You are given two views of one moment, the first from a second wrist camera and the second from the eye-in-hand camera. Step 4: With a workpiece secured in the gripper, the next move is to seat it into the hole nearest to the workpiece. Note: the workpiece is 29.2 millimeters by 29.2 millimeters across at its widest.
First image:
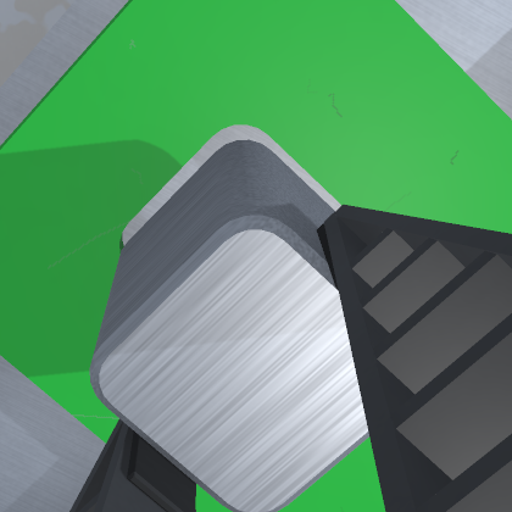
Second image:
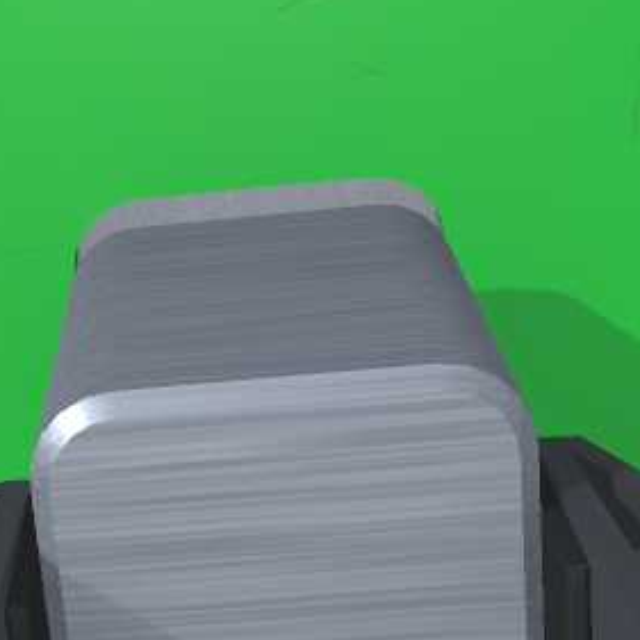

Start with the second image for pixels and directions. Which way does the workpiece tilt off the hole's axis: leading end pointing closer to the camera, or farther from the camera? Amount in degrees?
0 degrees
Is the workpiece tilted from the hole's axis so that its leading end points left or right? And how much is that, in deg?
0 degrees
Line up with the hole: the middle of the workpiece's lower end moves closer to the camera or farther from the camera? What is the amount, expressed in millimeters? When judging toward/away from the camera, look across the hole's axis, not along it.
0 mm
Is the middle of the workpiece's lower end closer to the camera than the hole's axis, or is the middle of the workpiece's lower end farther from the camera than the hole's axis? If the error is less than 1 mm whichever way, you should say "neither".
neither
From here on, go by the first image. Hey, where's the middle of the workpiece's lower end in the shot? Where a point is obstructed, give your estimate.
(243, 261)
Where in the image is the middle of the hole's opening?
(240, 245)
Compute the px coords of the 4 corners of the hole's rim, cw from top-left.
(239, 108), (381, 242), (241, 370), (103, 248)
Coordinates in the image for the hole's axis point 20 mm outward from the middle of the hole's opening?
(245, 292)
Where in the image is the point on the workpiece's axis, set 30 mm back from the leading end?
(251, 345)
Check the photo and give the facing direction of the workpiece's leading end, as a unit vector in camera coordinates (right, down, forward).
[0.07, -0.35, 0.93]
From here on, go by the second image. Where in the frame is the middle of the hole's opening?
(267, 365)
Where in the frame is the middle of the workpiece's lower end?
(269, 392)
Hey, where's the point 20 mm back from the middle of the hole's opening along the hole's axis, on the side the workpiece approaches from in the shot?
(276, 455)
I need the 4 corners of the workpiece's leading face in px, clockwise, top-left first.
(80, 243), (433, 210), (449, 534), (117, 559)
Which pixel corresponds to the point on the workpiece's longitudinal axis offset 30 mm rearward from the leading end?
(286, 553)
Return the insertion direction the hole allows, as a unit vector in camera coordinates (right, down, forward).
[0.07, -0.35, 0.93]
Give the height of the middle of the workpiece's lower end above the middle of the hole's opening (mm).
7 mm
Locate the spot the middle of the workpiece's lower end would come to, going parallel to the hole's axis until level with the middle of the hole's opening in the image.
(265, 363)
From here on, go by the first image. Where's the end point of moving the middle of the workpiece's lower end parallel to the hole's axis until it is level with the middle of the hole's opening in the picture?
(242, 246)
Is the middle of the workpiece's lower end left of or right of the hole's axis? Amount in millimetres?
0 mm
